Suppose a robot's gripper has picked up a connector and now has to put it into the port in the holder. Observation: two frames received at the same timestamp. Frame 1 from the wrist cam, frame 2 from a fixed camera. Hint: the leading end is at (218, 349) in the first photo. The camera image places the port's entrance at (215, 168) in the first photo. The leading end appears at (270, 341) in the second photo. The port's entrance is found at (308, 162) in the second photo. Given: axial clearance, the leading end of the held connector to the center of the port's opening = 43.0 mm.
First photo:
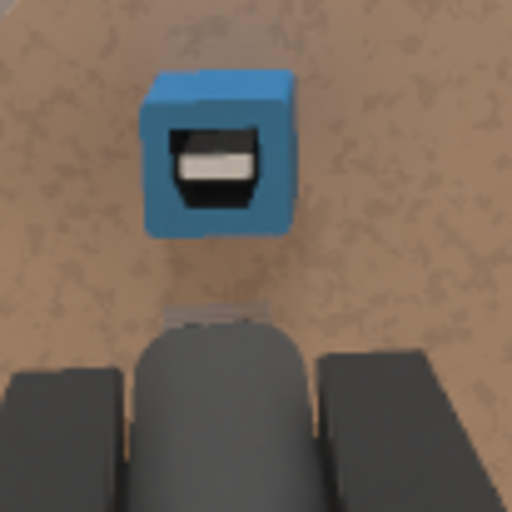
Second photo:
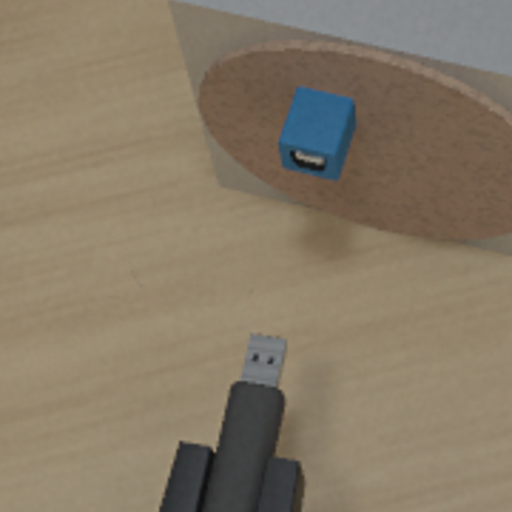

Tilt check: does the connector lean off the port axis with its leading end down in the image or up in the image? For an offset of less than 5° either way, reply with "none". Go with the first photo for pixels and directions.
none
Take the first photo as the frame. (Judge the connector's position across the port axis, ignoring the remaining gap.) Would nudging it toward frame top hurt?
No
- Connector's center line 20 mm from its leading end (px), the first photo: (222, 438)
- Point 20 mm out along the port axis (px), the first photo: (197, 222)
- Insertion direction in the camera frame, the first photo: [0.00, -0.19, 0.98]
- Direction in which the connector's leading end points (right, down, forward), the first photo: [-0.09, -0.19, 0.98]
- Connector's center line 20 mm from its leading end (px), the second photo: (251, 425)
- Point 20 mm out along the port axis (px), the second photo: (283, 239)
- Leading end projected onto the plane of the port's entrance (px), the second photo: (324, 173)
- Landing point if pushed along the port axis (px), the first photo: (254, 210)
